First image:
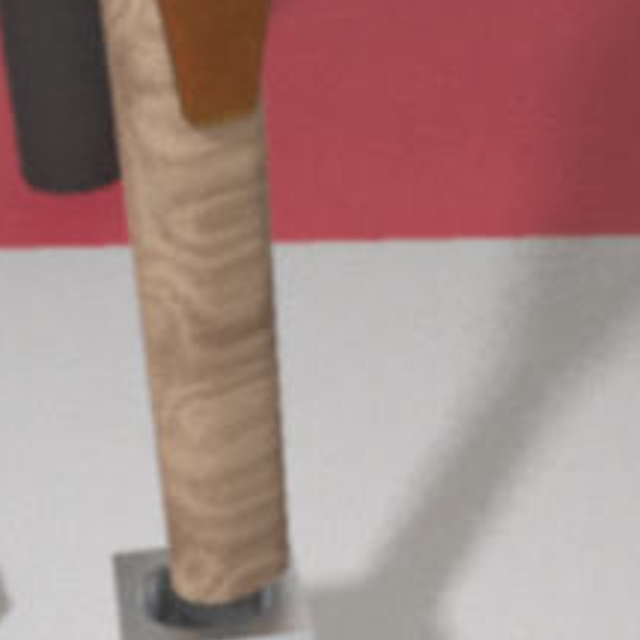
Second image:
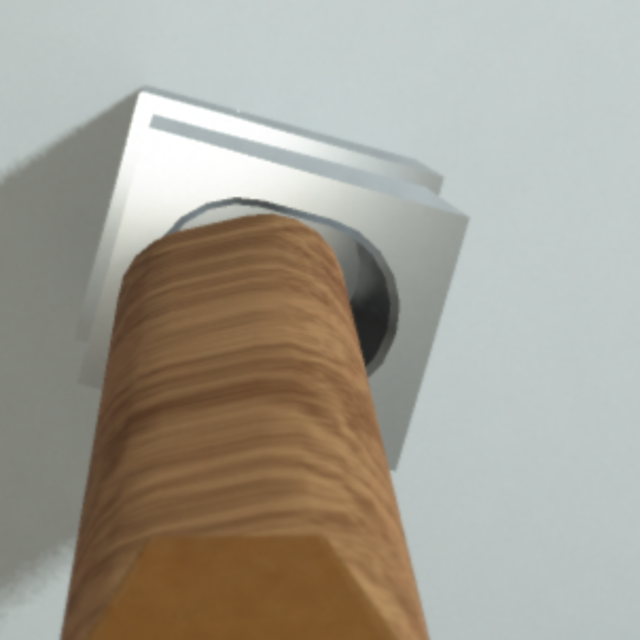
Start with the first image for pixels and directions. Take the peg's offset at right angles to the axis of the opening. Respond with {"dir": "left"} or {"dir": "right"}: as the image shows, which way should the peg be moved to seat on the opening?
{"dir": "left"}
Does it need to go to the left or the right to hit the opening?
left
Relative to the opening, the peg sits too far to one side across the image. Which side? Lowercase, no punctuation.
right
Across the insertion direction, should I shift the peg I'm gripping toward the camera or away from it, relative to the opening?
I should shift it toward the camera.
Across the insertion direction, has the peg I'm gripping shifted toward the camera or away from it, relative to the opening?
It has shifted away from the camera.
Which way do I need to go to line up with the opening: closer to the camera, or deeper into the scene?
Closer to the camera.
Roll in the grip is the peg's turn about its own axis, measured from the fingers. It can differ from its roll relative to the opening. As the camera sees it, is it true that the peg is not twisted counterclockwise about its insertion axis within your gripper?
No
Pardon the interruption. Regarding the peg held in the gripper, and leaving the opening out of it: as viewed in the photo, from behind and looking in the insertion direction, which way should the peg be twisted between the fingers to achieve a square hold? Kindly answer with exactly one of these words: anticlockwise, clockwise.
clockwise
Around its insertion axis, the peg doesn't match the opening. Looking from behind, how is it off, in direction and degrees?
Counter-clockwise by 29°
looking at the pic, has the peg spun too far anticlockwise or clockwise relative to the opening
anticlockwise
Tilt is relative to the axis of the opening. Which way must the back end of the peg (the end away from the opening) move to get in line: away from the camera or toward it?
Toward it
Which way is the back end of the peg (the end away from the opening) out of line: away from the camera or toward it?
Away from the camera
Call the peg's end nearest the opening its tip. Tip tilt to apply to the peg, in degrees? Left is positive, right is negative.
+2°
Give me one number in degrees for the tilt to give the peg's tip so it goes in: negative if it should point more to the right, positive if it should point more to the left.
+2°
